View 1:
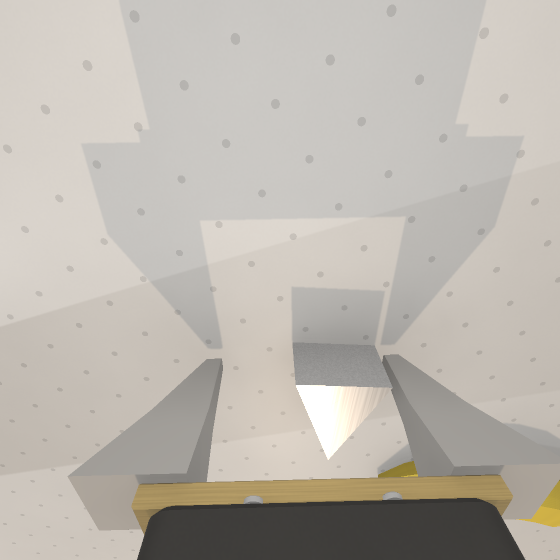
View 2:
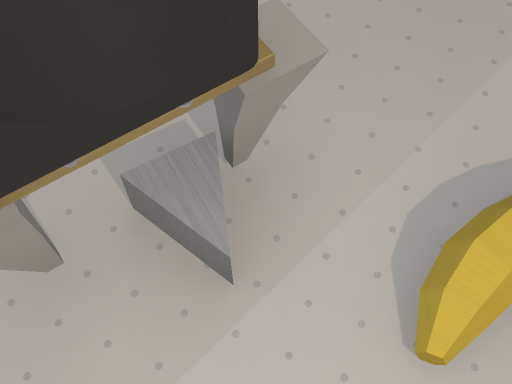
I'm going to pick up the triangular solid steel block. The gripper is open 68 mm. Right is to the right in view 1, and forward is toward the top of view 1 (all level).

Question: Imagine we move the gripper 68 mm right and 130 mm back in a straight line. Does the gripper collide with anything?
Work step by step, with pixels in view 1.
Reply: Path of the gripper's tip: [302, 361] to [403, 516]
Height above the table: 5 mm to 5 mm
After 75 mm, a finger hits the banana at [449, 470].
Answer: Yes
